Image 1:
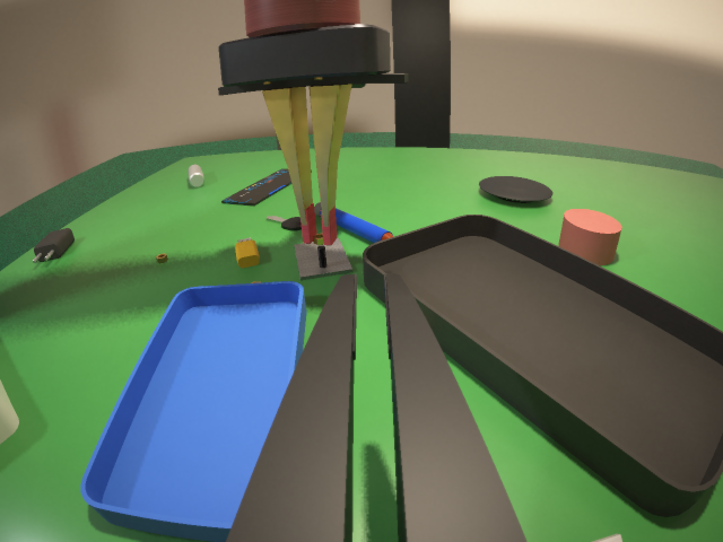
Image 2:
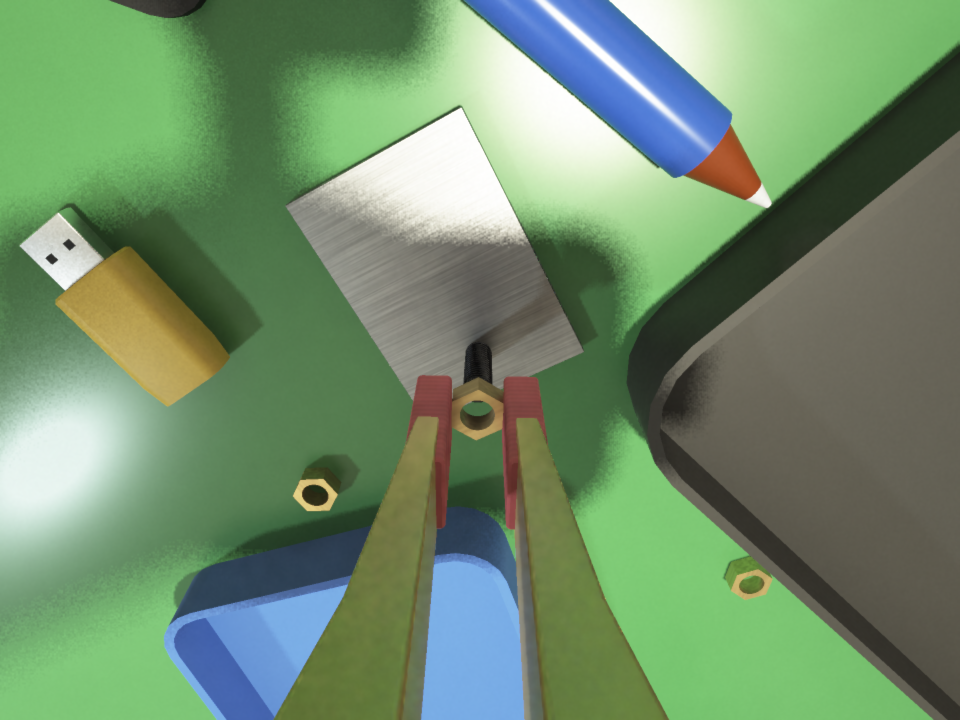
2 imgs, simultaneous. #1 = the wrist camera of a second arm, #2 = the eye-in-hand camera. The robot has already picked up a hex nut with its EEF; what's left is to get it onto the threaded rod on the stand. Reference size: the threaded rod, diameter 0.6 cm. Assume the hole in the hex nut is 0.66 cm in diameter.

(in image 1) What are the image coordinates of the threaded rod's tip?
(321, 247)
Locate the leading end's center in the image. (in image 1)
(320, 242)
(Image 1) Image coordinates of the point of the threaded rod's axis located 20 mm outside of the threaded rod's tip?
(318, 222)
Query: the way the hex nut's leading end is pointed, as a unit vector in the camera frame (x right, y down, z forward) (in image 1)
[0.04, 0.87, 0.49]
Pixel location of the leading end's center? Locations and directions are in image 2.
(477, 401)
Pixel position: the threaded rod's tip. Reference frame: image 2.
(477, 390)
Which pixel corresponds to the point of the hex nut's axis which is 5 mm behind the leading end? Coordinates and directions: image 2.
(477, 415)
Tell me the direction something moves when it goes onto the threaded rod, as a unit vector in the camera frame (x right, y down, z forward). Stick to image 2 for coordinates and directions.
[0.01, -0.45, 0.89]
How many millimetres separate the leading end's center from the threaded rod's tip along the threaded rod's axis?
4.0 mm
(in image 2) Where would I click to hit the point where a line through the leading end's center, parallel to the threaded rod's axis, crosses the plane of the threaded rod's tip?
(477, 391)
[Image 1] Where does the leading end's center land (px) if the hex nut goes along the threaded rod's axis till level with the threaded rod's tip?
(321, 247)
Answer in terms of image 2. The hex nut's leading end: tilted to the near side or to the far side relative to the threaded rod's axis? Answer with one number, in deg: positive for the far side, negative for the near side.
0
